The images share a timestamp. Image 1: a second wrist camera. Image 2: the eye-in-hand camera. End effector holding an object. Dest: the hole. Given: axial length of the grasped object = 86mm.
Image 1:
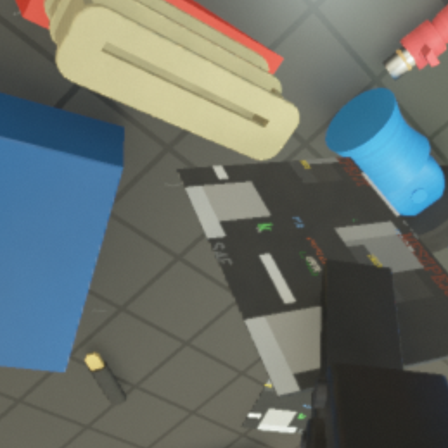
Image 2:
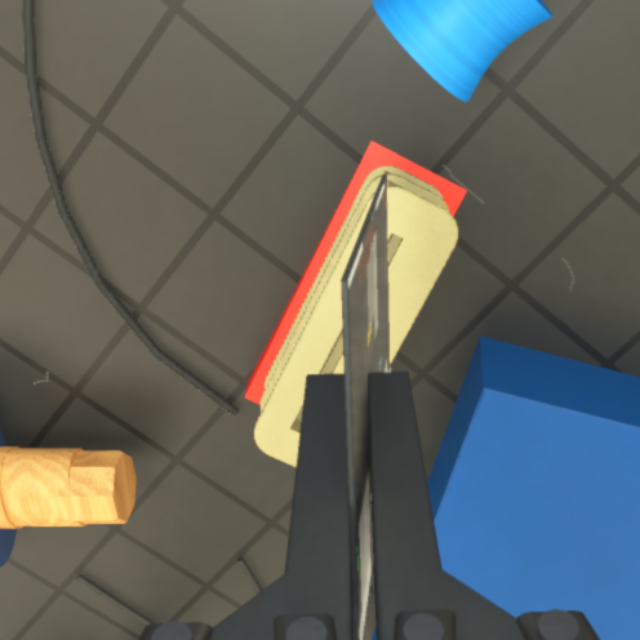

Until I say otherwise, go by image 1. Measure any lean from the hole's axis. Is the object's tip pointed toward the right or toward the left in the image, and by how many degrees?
Toward the left, 3°
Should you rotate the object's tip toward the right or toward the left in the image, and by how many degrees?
Toward the right, 3°
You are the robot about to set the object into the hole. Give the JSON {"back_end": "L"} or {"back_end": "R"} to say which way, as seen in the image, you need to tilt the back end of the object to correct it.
{"back_end": "L"}
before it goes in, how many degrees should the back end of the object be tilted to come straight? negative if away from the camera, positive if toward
-5°
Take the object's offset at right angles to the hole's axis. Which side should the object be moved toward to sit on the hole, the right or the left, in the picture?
left
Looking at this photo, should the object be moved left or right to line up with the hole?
It should be moved left.
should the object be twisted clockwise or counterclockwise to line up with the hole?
clockwise
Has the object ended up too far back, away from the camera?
Yes
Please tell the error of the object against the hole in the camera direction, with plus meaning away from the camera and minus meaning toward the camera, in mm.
+15.9 mm
